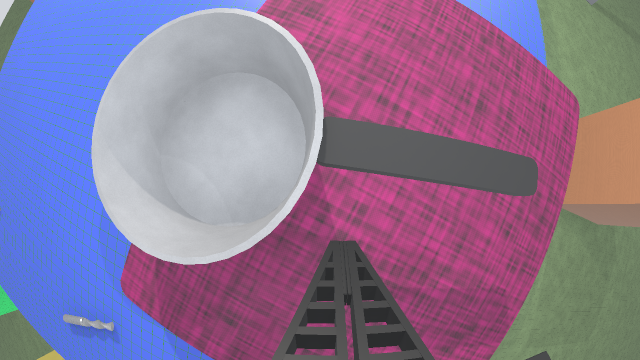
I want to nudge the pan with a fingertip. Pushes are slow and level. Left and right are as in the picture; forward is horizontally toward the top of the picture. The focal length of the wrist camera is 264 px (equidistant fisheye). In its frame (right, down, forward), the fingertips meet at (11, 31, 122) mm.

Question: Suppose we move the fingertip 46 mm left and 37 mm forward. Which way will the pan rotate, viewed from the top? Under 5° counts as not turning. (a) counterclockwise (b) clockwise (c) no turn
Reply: c
